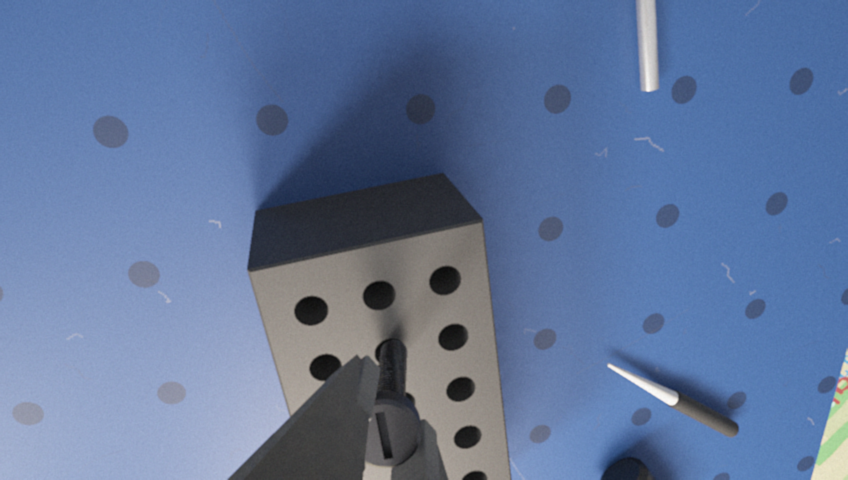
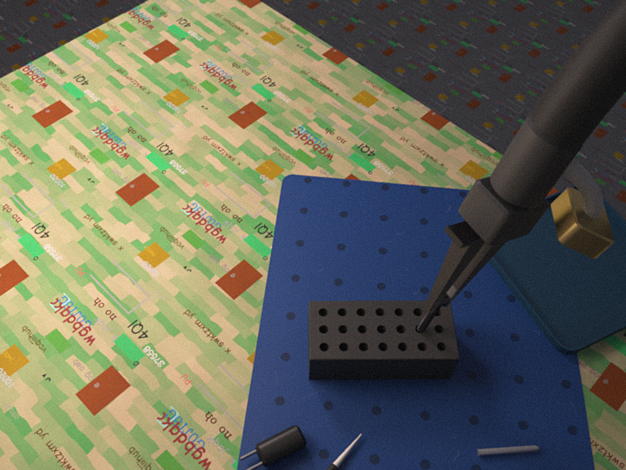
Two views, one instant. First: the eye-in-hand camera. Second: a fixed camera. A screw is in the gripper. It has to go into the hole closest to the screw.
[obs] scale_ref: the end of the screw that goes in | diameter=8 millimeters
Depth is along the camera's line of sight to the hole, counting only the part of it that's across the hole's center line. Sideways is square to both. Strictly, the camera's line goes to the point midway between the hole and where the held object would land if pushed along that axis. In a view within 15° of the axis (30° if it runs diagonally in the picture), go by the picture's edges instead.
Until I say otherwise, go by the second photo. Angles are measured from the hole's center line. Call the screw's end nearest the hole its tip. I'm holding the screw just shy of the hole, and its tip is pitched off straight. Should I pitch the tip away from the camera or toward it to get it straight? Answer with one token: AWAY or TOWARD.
AWAY
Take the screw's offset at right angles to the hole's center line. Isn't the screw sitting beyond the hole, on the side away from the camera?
No
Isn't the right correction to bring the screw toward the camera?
No
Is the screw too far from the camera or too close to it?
Too close to the camera, by 1 mm.
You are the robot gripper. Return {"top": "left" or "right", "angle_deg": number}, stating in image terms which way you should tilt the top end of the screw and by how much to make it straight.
{"top": "left", "angle_deg": 10.8}
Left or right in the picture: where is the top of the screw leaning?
Right
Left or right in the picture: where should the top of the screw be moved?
Left
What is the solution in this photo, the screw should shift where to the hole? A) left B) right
A
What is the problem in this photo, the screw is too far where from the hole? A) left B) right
B
